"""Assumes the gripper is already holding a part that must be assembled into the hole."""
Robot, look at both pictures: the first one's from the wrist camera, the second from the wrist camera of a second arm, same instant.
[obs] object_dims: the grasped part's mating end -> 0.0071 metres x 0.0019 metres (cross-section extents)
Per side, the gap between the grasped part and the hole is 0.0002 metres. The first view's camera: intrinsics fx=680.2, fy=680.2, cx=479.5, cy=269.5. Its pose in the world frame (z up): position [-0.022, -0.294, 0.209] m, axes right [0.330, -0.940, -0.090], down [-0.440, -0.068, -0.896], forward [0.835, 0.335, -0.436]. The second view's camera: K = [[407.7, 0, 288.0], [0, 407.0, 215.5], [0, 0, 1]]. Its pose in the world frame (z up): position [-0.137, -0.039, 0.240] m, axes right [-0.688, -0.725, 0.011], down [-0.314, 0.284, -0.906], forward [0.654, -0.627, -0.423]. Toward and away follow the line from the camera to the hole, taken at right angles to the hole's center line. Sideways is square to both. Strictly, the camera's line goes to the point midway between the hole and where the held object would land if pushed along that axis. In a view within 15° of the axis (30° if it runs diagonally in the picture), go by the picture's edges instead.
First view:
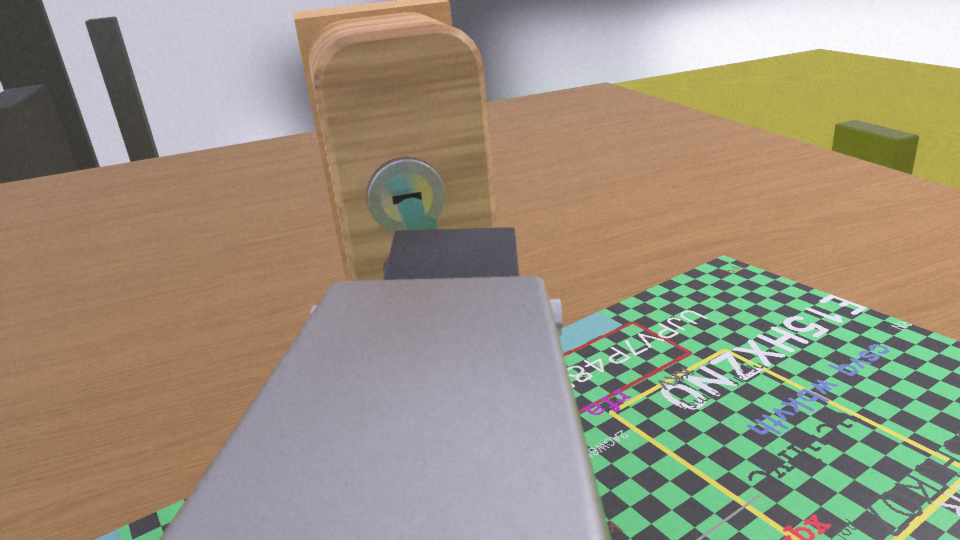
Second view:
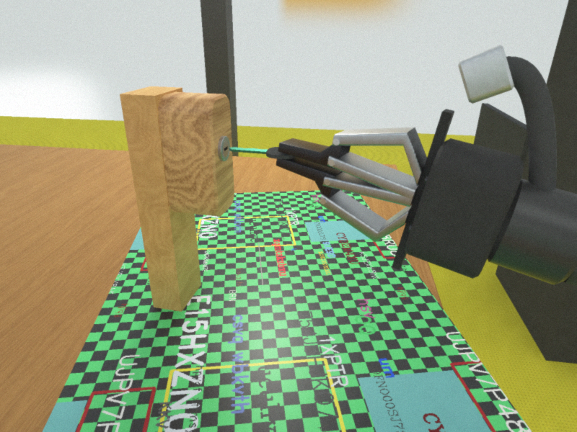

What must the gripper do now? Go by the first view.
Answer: It's lined up and straight, so guide it straight in.
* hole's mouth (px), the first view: (407, 198)
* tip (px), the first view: (409, 201)
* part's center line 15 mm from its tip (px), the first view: (420, 222)
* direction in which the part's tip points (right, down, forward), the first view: [-0.25, -0.40, 0.88]
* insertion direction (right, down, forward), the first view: [-0.25, -0.40, 0.88]
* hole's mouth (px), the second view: (225, 148)
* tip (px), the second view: (229, 148)
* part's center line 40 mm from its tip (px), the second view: (279, 152)
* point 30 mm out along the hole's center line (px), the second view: (262, 151)
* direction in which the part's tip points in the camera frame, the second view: [-0.98, -0.10, 0.19]
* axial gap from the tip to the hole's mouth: 3.2 mm
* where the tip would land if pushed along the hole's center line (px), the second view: (225, 148)
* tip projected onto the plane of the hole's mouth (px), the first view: (407, 197)
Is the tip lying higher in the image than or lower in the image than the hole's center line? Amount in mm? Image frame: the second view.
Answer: higher, 0.1 mm
